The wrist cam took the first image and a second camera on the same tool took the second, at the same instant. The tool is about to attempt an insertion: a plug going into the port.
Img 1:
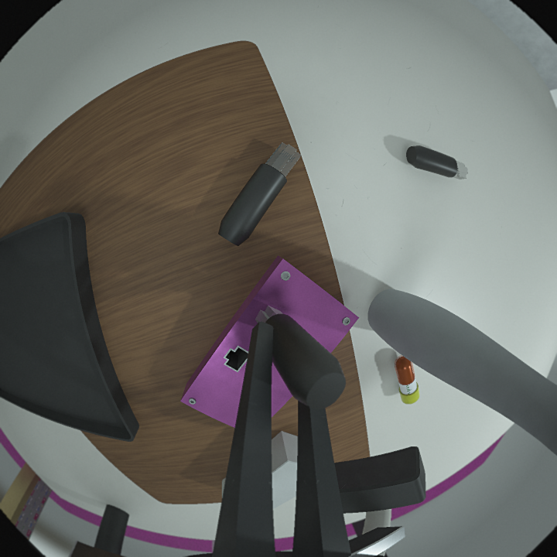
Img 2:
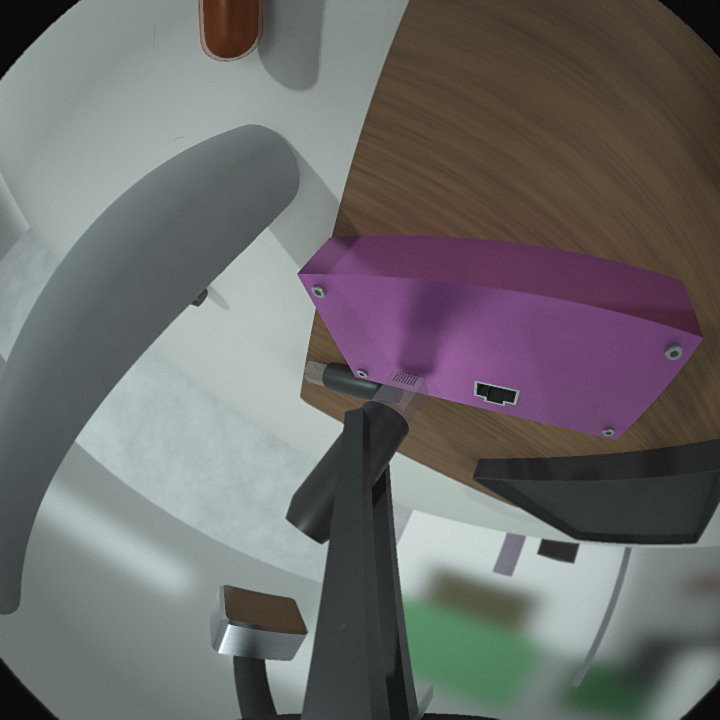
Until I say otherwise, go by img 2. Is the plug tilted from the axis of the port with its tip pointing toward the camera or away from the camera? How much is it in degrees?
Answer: away, 7 degrees
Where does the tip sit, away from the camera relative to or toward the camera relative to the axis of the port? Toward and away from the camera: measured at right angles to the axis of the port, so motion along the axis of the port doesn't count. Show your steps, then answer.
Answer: Img 2: tip at (411, 381), port at (495, 393)
Img 1: tip at (267, 319), port at (237, 359)
Let g be the gap along the axis, d the offset away from img 2's camera, and s the offset to the right in img 2
s ≈ -25.9 mm
In img 2 it looks 2.9 mm out along the axis: 0.86 g + 0.5 d + 0.09 s = 2.9
In img 1 it looks -19.3 mm out along the axis: 0.51 g - 0.57 d + 0.64 s = -19.3
Solving: g = 2.2 mm, d = 6.7 mm
Answer: away
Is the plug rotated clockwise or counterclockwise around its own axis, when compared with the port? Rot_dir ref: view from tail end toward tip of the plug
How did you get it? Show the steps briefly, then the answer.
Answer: Across its tip, its midline runs from (395, 377) to (427, 385)
Matched to the port, that would run from (395, 375) to (427, 386)
So it's rolled about 7° counterclockwise
Answer: counterclockwise
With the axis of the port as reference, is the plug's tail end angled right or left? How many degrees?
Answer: left, 8 degrees
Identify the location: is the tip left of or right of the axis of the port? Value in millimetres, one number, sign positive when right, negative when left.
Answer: -25.9
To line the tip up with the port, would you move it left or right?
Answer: right
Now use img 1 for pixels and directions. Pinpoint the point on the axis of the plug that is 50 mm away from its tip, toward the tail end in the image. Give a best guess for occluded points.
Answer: (318, 381)
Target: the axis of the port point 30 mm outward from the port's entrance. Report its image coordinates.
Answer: (235, 398)
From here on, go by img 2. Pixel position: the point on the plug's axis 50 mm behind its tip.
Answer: (314, 517)
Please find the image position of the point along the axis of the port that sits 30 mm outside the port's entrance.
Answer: (465, 491)
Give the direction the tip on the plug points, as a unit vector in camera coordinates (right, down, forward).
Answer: [0.54, -0.68, 0.49]
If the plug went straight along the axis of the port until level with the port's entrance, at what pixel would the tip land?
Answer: (413, 375)
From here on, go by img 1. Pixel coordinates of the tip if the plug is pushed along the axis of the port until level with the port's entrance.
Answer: (267, 317)
